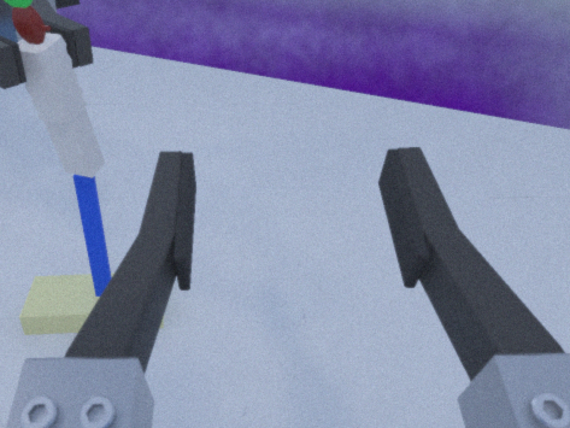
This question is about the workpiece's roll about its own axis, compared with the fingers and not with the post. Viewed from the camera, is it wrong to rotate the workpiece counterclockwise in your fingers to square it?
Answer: Yes
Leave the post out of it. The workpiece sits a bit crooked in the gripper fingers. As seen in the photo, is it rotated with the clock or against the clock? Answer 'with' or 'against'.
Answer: against
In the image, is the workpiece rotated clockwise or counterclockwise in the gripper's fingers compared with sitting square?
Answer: counterclockwise
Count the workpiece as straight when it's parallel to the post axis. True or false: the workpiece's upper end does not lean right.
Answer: true
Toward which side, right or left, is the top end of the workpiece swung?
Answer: left
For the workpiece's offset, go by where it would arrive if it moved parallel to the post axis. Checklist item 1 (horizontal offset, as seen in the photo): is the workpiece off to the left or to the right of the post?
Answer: Right
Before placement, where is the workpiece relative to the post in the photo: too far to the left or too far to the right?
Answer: It's too far to the right.
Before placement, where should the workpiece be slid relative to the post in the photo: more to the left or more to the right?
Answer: It should be slid more to the left.
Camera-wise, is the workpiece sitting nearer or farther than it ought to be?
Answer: nearer
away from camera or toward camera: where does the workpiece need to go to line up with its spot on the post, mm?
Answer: away from camera, 12 mm
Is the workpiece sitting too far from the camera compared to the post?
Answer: No
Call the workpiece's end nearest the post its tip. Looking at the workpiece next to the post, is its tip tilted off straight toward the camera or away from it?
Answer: Its tip is tilted off away from the camera.
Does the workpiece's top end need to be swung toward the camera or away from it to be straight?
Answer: The top end needs to be swung away from the camera.
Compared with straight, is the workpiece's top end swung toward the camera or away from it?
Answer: The top end is swung toward the camera.
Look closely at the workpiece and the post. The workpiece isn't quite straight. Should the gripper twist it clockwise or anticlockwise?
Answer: anticlockwise
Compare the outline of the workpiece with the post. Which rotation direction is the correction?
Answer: Counterclockwise
